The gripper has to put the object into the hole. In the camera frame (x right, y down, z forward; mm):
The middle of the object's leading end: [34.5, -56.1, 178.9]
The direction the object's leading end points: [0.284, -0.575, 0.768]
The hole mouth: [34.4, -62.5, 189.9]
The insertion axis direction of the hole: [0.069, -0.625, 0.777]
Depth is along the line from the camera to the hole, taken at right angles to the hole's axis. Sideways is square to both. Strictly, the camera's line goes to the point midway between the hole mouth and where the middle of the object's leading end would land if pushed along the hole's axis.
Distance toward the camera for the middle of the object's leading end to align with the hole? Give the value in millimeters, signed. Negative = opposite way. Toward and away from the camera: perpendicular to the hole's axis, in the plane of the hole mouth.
-2
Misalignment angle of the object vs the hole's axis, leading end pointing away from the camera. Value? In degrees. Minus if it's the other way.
6
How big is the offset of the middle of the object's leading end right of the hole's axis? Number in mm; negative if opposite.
1
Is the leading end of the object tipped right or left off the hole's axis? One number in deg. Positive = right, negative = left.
11
